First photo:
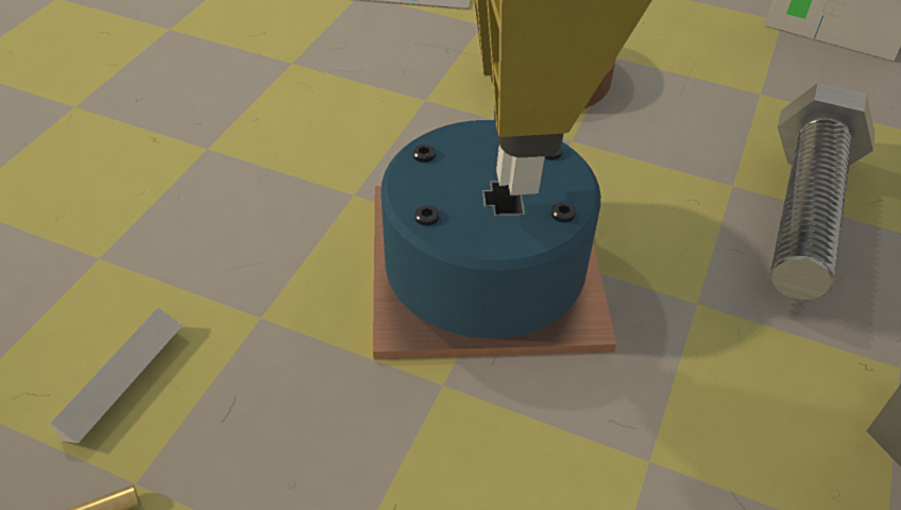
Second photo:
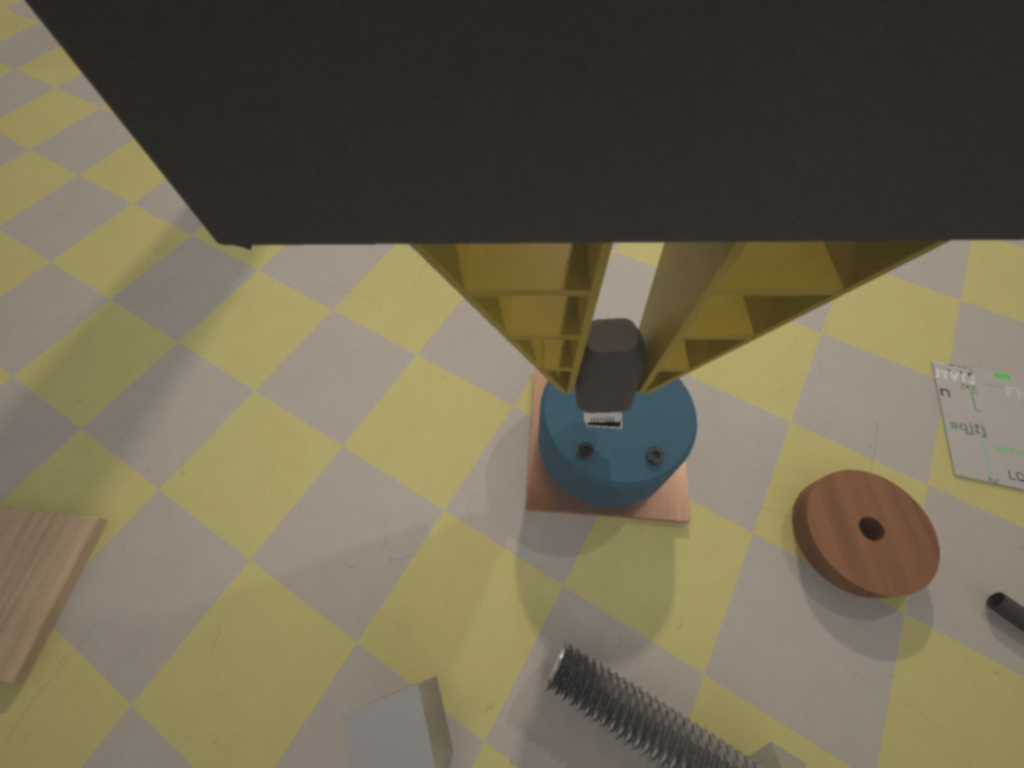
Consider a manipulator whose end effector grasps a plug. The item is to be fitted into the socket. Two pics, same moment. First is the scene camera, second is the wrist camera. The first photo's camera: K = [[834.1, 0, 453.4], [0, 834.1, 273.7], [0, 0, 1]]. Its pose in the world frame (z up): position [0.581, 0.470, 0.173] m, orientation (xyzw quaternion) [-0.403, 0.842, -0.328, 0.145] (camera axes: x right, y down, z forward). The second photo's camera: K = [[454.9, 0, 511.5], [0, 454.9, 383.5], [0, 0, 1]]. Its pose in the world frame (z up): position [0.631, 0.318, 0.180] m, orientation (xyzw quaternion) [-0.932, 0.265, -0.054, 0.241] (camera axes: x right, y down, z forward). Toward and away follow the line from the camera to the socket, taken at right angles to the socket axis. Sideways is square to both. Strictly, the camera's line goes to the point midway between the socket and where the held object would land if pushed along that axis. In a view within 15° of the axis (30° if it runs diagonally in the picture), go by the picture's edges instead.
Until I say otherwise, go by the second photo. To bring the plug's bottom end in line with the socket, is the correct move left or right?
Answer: right
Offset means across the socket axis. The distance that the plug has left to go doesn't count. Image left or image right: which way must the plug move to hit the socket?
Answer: Image right
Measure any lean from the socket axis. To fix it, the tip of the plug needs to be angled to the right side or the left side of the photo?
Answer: It needs to be angled to the left side.
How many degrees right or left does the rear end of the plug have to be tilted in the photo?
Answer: 5° right.
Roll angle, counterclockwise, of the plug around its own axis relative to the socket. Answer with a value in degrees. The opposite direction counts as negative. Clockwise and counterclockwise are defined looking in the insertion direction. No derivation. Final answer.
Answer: +4
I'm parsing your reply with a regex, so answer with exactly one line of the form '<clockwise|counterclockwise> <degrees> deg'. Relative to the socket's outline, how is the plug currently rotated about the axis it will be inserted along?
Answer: counterclockwise 4 deg
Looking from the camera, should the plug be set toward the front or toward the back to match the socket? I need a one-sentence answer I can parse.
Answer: It should be set toward the back.
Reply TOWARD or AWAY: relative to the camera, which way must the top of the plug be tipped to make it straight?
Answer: AWAY
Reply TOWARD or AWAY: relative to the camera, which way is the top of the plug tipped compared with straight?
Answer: TOWARD
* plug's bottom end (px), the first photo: [520, 177]
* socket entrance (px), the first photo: [507, 197]
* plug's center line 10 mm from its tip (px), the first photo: [524, 147]
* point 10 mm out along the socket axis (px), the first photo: [509, 167]
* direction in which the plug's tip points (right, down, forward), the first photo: [-0.04, 0.60, 0.80]
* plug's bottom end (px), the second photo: [601, 413]
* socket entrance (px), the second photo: [603, 417]
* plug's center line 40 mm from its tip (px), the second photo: [609, 349]
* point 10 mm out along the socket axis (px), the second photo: [608, 405]
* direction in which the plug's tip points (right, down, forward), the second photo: [0.12, 0.47, 0.87]
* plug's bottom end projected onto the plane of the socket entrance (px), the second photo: [597, 423]
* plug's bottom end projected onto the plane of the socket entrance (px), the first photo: [517, 203]
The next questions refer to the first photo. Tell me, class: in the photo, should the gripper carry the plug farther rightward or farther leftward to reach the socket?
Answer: It should carry it farther leftward.
